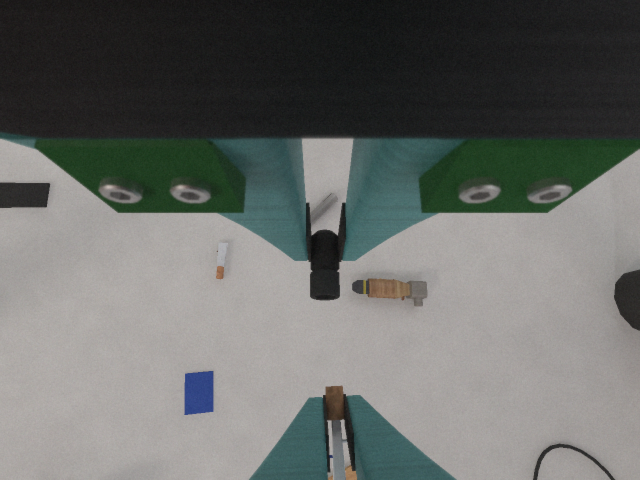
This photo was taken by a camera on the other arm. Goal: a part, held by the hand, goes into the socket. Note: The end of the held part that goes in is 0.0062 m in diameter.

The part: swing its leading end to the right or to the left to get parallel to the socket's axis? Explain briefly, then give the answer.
Leading end at (334, 386)
20 mm back along its center line: (337, 451)
If it were straight, that would be at (334, 451)
The difference has a component of 2.9 px to the right
At about 3.04 px/mm, that's 2.9 / 3.04 = 1.0 mm
Its back end leans asin(1.0 / 20) = 3° that way, so its leading end points to the left
Final answer: right
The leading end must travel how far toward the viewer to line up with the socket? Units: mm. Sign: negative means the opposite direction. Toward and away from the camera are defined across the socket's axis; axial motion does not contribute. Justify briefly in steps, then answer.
Leading end at (334, 386), socket at (325, 297)
Gap along the axis ≈ 28.4 mm
Pushed straight in, it lands at (333, 304)
Its miss has a component of 7.5 px away from the viewer
Scale that way ≈ 0.59 px/mm
Offset = 7.5 / 0.59 = 12.7 mm
Final answer: 12.7
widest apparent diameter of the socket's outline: 20 px
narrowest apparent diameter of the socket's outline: 5 px
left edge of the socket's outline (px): (314, 297)
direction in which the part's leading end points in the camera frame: [-0.05, -0.93, 0.36]
